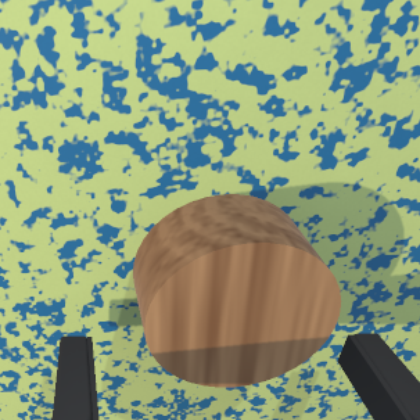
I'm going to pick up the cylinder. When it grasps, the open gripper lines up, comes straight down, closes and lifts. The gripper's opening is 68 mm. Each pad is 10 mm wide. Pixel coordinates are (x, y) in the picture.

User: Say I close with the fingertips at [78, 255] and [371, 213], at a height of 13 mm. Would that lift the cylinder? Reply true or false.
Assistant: false
